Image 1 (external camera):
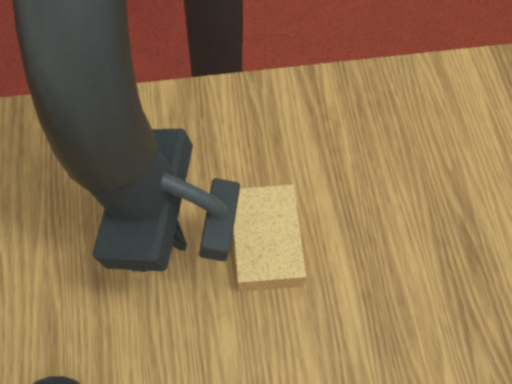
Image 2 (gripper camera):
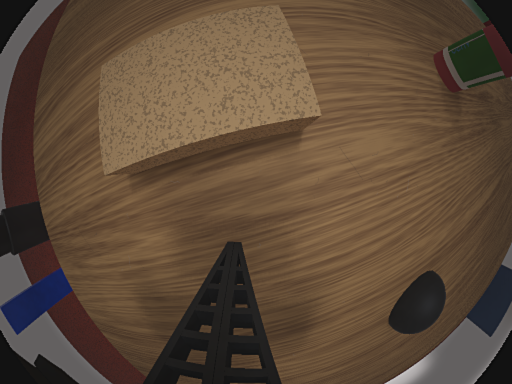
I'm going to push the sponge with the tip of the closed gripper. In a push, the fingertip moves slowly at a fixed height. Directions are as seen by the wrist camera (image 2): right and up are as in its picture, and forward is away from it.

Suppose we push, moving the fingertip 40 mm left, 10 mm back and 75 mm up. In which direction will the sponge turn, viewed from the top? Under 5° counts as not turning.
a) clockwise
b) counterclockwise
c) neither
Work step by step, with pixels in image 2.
The push goes from [234, 246] to [160, 106].
In image 2, it goes mostly up.
The center of mass is at [192, 85]. Projected to the push's height, it's at [196, 89].
The push's line passes left of the center of mass.
Pushing up, left of the center of mass, turns it clockwise.
Answer: a

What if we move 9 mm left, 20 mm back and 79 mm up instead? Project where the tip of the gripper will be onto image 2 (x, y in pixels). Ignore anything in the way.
[212, 80]

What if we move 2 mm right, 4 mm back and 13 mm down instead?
[237, 273]

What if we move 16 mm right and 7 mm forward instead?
[265, 243]

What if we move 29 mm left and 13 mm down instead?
[185, 265]
